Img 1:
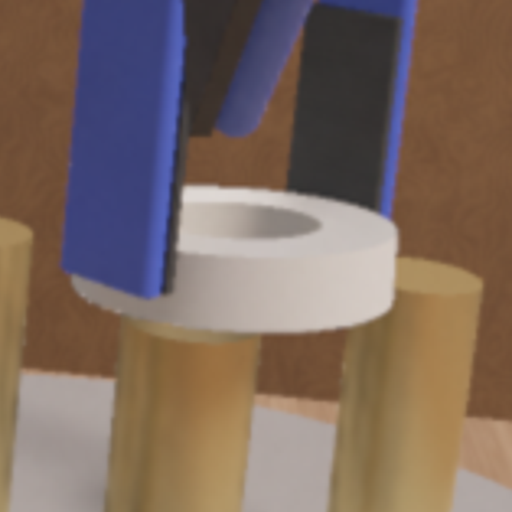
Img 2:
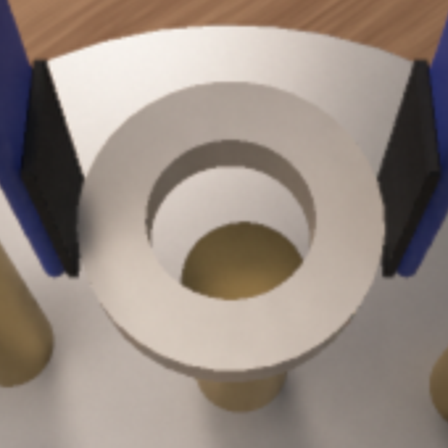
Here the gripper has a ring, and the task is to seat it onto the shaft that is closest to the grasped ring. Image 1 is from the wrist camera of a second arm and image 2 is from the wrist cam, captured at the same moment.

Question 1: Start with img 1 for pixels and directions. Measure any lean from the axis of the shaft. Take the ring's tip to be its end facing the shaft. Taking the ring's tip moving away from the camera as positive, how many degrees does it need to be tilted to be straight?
2°
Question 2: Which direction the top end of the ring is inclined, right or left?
It is inclined to the left.
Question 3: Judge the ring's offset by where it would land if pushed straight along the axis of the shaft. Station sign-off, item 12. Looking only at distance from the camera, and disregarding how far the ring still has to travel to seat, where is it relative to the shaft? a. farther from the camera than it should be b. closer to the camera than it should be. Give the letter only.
b
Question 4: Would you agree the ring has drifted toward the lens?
Yes
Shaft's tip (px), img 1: [191, 319]
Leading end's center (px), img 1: [230, 288]
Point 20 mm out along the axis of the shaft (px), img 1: [204, 194]
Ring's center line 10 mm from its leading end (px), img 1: [233, 224]
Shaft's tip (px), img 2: [244, 279]
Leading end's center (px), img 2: [230, 239]
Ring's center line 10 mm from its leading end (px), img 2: [230, 219]
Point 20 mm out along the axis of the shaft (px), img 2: [246, 234]
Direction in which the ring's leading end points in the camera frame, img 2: [0.00, 0.30, 0.95]
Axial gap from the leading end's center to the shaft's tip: 5.9 mm
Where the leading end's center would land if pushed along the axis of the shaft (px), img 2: [230, 253]
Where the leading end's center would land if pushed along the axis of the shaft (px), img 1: [226, 326]
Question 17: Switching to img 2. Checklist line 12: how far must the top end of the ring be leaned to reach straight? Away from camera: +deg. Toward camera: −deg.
4°
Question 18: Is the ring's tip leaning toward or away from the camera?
It's leaning away from the camera.
